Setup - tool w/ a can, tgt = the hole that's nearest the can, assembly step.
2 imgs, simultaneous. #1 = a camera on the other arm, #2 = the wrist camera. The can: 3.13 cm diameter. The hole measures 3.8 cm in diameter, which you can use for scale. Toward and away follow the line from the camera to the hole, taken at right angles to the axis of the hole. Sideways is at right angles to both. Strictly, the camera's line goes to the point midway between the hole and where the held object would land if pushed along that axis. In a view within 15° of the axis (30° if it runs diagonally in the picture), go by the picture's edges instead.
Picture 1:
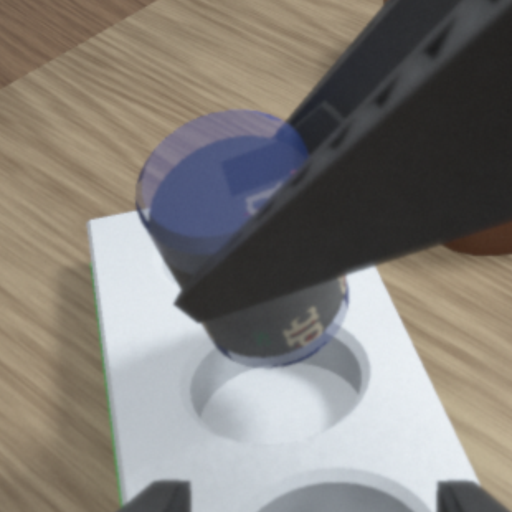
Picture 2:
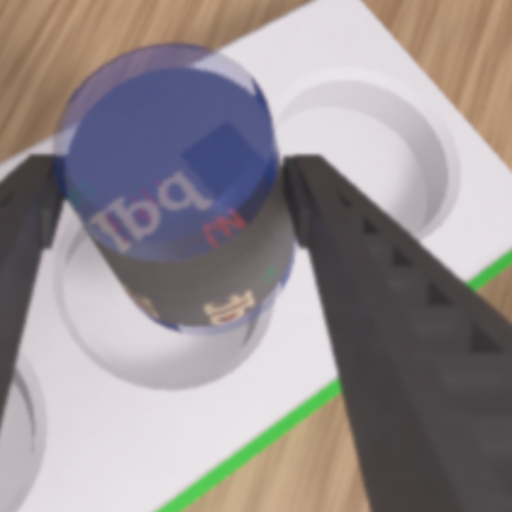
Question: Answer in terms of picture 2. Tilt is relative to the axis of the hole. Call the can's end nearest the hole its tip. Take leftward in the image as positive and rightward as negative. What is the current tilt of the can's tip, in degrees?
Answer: -17.9°

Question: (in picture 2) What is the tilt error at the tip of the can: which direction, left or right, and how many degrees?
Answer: Right, 17.9°

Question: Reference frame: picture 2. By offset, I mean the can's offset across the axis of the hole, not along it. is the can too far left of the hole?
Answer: no
